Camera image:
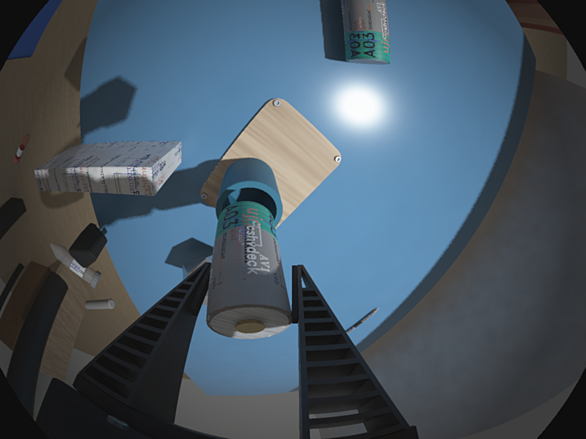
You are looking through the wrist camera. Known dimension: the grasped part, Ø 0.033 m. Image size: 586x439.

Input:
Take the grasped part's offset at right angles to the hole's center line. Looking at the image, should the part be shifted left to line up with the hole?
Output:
No

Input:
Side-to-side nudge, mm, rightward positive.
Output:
2.2 mm

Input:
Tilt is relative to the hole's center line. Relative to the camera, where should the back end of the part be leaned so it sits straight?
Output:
Toward the camera

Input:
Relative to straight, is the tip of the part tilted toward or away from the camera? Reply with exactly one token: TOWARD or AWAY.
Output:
TOWARD
